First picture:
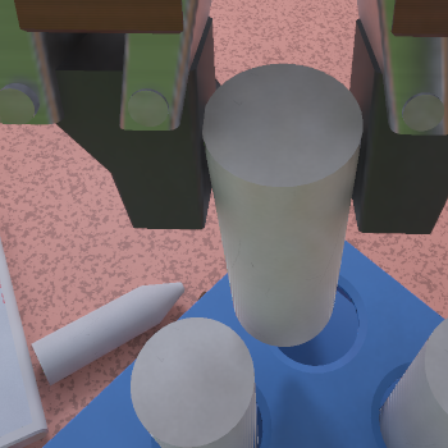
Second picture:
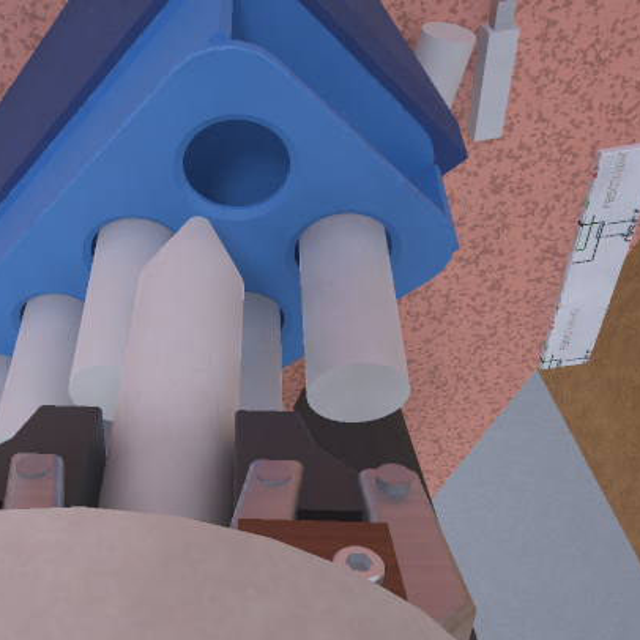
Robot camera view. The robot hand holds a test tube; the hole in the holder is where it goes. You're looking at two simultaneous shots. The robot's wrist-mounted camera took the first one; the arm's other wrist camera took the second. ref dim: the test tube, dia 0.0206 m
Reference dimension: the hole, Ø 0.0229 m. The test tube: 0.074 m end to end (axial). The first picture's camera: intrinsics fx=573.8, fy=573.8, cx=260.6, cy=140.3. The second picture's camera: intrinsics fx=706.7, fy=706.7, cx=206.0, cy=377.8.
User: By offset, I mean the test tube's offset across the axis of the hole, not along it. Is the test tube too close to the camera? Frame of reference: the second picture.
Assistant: No.
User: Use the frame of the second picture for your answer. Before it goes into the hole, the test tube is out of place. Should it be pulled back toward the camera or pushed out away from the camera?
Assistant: Pulled back
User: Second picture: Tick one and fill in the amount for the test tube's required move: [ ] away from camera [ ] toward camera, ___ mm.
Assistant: Toward camera, 6.9 mm
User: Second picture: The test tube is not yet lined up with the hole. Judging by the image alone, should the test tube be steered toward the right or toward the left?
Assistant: Toward the right
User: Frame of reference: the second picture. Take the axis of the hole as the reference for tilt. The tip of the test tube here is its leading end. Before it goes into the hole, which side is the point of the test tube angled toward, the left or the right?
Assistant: It's angled toward the right.
